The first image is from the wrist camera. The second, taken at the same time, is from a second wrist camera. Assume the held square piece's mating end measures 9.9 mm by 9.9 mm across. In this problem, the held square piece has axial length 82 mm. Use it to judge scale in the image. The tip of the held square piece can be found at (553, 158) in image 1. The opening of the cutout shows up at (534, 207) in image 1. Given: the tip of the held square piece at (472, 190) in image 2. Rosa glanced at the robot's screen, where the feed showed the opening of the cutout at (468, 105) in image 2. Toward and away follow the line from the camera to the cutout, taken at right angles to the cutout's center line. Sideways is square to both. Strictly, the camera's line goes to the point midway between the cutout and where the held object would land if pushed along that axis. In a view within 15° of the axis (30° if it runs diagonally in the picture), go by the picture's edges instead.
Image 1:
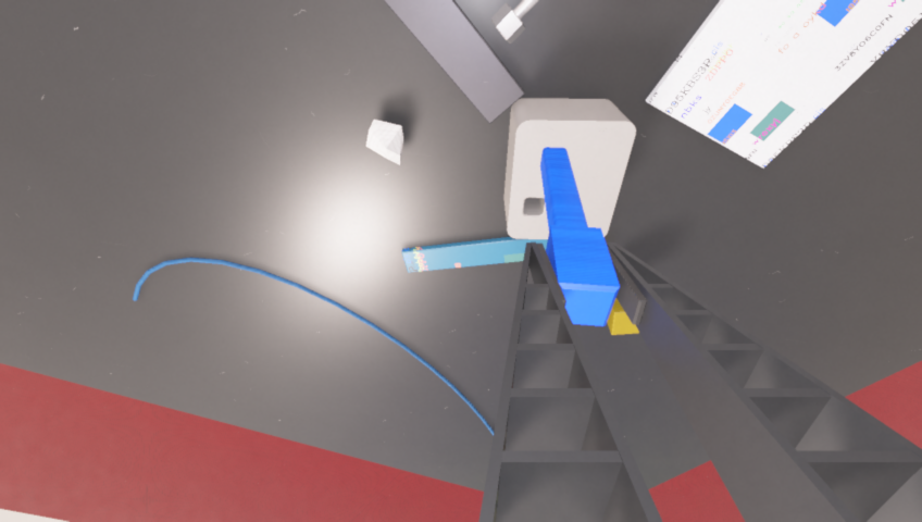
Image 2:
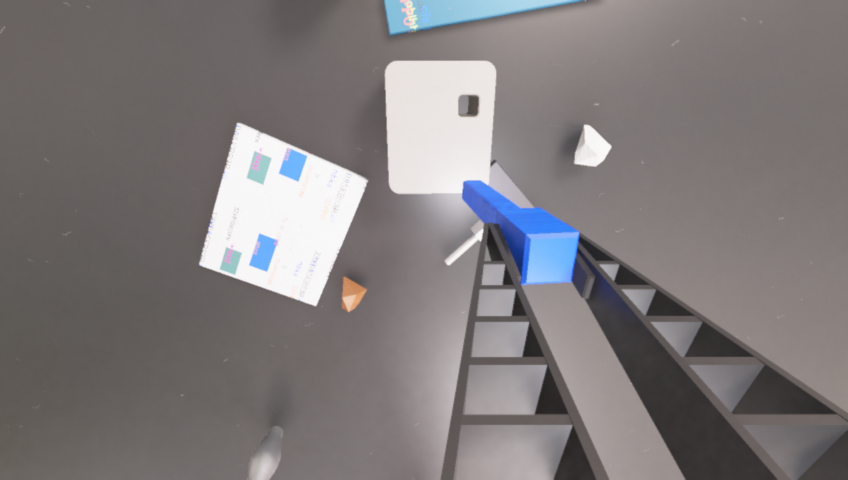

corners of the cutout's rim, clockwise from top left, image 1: (525, 197), (545, 198), (542, 215), (522, 215)
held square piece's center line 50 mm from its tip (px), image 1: (567, 230)
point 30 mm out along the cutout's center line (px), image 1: (541, 240)
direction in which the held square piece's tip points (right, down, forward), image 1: [0.11, -0.63, 0.77]
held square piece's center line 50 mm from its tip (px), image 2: (508, 222)
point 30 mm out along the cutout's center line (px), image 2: (480, 107)
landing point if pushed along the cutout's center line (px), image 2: (464, 179)
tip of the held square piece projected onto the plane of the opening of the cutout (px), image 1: (545, 137)

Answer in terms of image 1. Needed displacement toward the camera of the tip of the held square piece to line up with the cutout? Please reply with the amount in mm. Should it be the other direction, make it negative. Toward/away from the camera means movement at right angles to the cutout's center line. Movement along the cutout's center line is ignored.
-34

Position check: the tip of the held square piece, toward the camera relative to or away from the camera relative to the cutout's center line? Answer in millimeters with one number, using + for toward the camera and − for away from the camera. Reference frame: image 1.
34

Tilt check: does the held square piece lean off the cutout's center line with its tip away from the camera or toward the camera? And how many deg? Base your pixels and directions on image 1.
toward, 1 deg

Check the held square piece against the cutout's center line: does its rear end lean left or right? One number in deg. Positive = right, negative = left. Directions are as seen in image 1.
-4

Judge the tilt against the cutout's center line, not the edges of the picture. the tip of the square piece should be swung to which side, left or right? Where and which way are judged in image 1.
left

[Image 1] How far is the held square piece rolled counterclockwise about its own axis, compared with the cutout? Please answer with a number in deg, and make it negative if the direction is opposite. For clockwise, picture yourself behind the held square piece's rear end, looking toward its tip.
0
